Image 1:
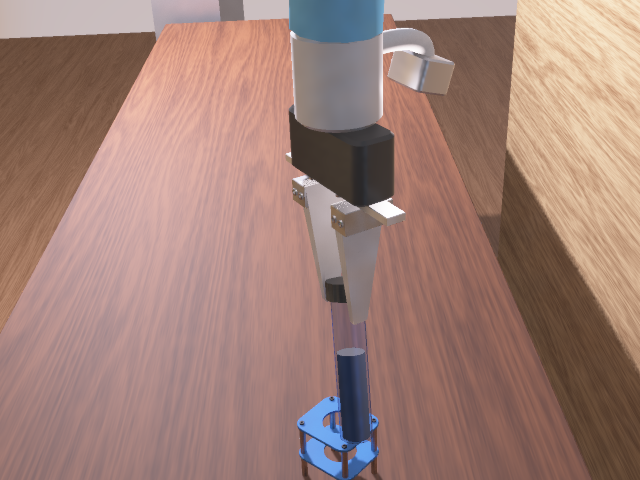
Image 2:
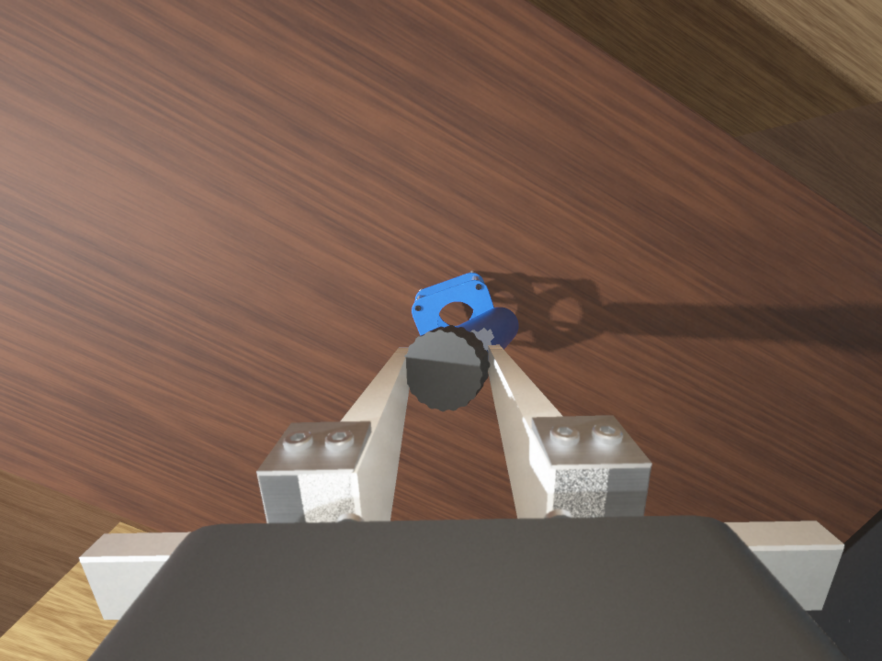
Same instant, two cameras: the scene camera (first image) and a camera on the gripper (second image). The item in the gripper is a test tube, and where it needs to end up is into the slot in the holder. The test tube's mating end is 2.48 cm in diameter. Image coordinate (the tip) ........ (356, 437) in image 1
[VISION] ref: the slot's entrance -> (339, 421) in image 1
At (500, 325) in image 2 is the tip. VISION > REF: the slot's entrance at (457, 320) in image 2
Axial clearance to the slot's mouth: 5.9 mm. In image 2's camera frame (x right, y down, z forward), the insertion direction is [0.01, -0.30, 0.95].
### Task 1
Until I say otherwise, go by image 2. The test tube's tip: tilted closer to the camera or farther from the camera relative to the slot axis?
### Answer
farther
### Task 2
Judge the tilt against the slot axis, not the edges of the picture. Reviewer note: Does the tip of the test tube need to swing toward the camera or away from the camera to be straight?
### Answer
The tip needs to swing 13° toward the camera.
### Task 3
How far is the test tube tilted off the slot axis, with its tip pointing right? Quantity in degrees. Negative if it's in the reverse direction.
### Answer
15
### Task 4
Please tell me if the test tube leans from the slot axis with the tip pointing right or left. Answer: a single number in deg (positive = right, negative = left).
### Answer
15
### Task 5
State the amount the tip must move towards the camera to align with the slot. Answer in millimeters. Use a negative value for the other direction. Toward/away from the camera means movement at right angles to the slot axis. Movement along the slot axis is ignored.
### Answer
9.7
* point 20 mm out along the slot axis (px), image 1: (338, 401)
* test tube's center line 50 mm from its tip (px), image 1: (352, 374)
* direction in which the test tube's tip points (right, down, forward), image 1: [0.07, 0.98, 0.16]
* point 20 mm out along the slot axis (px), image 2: (458, 329)
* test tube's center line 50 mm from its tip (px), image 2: (483, 338)
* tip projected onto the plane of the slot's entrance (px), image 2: (498, 322)
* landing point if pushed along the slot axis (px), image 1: (356, 443)
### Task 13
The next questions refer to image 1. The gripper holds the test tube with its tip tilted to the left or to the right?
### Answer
The tip is tilted to the right.
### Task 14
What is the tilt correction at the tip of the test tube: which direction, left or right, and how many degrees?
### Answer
Left, 2°
